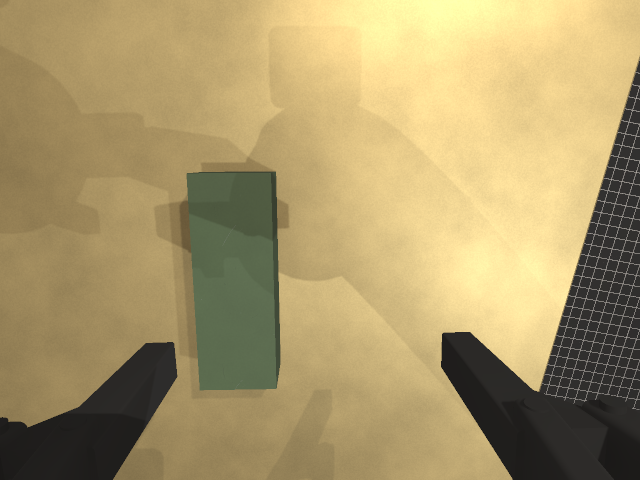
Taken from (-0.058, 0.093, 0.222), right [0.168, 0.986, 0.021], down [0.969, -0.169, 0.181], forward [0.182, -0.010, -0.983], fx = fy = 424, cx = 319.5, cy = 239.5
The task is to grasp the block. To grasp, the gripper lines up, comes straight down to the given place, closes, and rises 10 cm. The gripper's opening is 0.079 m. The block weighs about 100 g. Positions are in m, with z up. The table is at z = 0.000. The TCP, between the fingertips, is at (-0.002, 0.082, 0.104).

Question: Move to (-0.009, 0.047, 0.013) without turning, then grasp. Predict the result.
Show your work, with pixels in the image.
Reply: Open fingertips: (159, 276) and (316, 271)
Their height above the table: 0.013 m
Way in: clear.
The fingers overlap it by 0.015 m from their tips.
Width at the pads: 0.037 m
Once gripped, the pads press on it head-on.
Weight: about 100 g
Center of mass: (238, 278), 0.002 m horizontally from the middle of where it's gripped
The pads can hold that.
Answer: It's held firmly, and lifts cleanly.
